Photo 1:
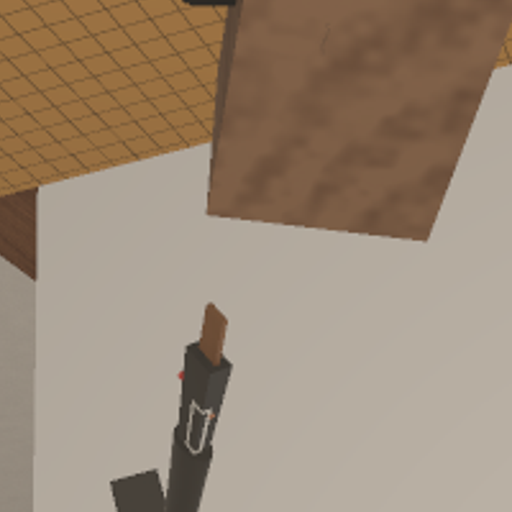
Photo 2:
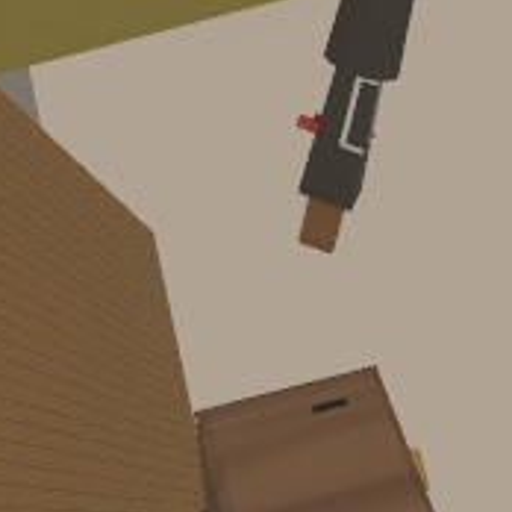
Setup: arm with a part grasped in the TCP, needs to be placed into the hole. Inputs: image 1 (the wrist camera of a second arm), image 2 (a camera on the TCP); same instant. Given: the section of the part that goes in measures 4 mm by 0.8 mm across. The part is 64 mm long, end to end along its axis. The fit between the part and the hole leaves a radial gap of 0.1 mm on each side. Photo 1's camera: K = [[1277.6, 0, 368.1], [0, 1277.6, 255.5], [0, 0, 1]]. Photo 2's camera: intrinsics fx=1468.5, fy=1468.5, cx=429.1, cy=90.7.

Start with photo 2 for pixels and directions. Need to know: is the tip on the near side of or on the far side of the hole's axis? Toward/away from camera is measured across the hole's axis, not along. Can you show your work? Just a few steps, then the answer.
Photo 2: tip at (315, 246), hole at (329, 405)
Photo 1: tip at (217, 311), hole at (253, 178)
Let g be the gap along the axis, d the offset away from photo 2's camera, and s the offset to the right in photo 2
s ≈ -1.2 mm
In photo 2 it looks 17.3 mm out along the axis: 0.6 g + 0.8 d = 17.3
In photo 1 it looks -1.1 mm across the axis (right is positive): -0.93 d + 0.37 s = -1.1
Solving: g = 27.9 mm, d = 0.7 mm
=> Far side
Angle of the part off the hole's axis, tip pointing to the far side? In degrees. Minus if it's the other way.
-4
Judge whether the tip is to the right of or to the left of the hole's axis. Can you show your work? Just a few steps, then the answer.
Tip at (315, 246), hole at (329, 405)
Gap along the axis ≈ 27.8 mm
Pushed straight in, it lands at (320, 401)
Its miss has a component of 9.4 px left
Scale that way ≈ 8.17 px/mm
Offset = 9.4 / 8.17 = 1.2 mm
=> Left
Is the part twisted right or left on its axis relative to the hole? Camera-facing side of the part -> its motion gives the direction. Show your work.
Across its tip, its midline runs from (298, 240) to (332, 252)
Matched to the hole, that would run from (298, 247) to (332, 245)
So it's rolled about 35° left
=> Left
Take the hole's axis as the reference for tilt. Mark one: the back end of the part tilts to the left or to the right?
right
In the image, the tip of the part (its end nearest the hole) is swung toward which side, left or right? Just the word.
left
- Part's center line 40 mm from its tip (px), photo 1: (181, 508)
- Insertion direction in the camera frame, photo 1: [0.21, -0.62, -0.76]
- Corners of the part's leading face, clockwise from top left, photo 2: (300, 238), (334, 250), (331, 254), (297, 242)
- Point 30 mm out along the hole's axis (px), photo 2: (326, 236)
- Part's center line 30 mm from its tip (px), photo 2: (371, 26)
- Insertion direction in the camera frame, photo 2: [-0.03, 0.75, 0.66]
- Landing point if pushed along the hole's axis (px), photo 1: (245, 171)
